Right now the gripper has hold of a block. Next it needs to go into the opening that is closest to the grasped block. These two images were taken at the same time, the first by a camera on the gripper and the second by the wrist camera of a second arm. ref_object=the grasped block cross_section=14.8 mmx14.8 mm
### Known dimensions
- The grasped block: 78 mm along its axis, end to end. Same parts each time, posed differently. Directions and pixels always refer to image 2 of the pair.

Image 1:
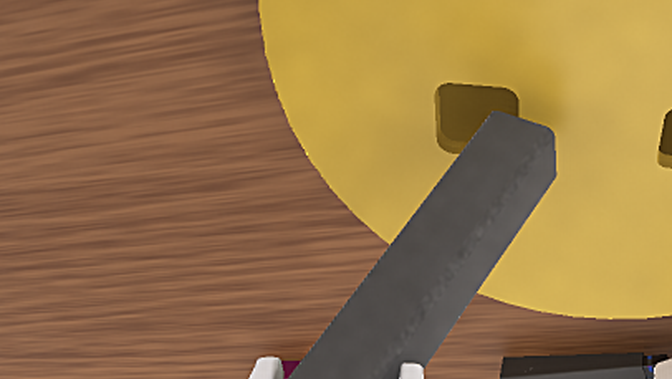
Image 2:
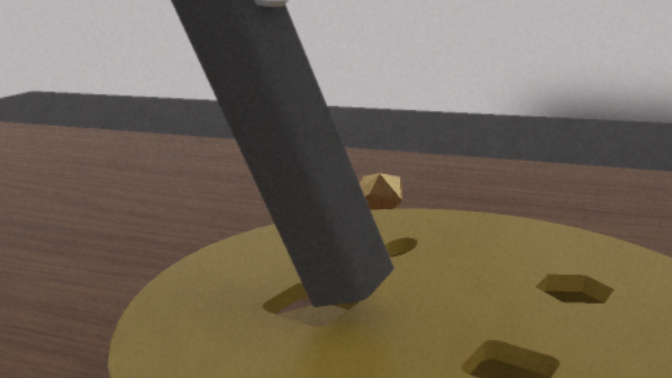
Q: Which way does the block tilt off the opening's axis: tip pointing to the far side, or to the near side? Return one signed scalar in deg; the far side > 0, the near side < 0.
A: -5
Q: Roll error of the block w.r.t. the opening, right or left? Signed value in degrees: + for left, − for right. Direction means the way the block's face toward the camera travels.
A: -3
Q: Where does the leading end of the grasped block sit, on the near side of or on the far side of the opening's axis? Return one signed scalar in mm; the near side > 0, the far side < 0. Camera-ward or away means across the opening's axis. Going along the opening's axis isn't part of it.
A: 6.1
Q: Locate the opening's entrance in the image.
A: x=311, y=302
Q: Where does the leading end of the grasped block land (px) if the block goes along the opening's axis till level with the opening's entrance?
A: x=353, y=315
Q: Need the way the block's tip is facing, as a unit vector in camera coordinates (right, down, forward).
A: [0.40, 0.86, 0.30]

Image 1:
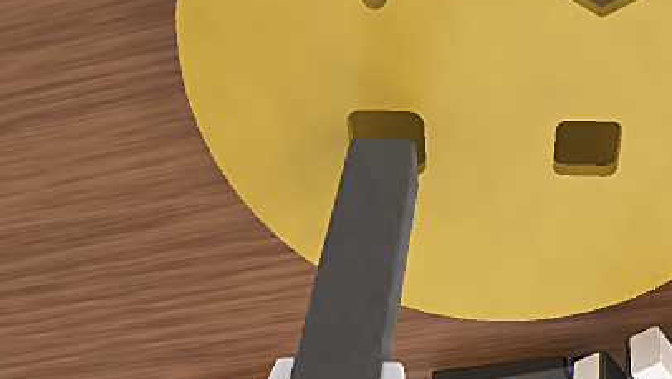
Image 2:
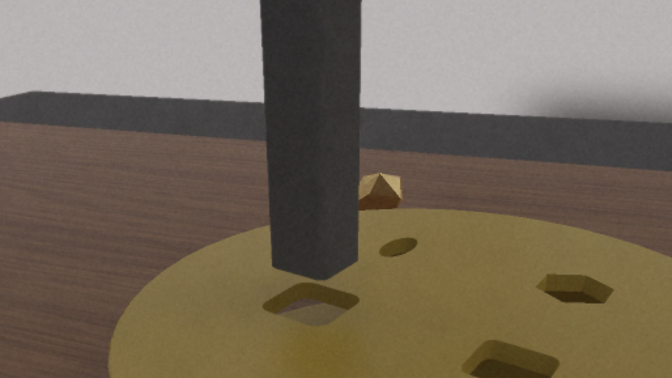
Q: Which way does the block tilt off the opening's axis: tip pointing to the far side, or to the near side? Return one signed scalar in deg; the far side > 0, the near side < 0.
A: 0
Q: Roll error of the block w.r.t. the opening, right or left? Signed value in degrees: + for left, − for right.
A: 0
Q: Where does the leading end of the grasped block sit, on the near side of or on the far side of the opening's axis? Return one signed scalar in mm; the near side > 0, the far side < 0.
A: -0.3
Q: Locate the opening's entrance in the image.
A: x=311, y=302
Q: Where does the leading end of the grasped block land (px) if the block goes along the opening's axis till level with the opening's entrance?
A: x=315, y=301
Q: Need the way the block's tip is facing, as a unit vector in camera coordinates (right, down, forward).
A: [0.03, 0.91, 0.42]

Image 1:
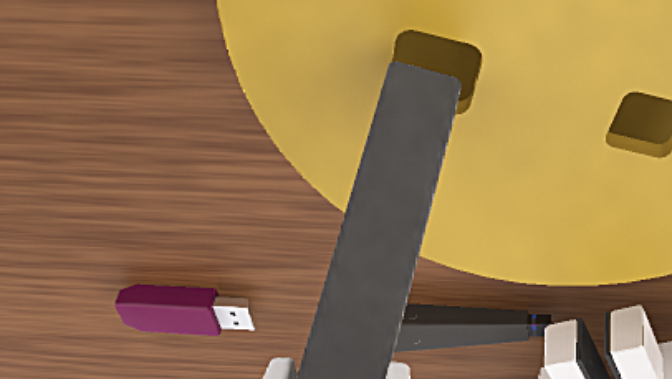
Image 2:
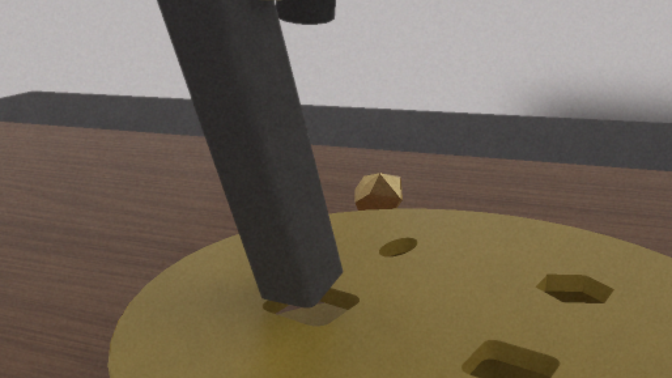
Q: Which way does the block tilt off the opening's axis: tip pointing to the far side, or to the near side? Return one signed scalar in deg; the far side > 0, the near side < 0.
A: 11
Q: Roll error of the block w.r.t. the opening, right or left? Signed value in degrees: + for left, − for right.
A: -2
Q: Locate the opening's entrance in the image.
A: x=311, y=302
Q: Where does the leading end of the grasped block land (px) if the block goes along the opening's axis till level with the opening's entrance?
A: x=302, y=302
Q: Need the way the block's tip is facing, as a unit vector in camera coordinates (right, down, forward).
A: [0.24, 0.79, 0.57]

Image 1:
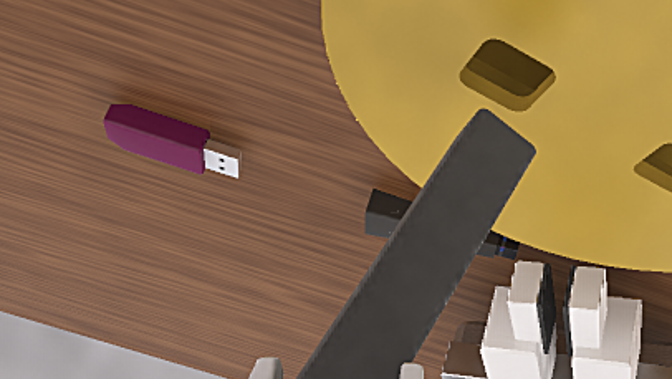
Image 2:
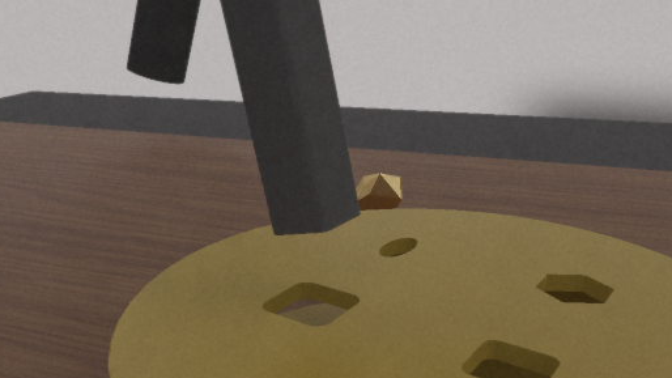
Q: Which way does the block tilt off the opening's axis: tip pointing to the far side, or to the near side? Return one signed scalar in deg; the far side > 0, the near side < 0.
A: -9
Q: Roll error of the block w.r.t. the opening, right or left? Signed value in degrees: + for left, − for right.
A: -1
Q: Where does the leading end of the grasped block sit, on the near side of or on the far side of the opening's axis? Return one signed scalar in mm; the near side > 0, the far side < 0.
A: -0.2
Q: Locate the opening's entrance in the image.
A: x=311, y=302
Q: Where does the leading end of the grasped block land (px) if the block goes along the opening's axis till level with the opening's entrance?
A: x=318, y=302
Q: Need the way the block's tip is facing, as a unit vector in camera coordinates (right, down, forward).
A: [0.21, 0.94, 0.27]
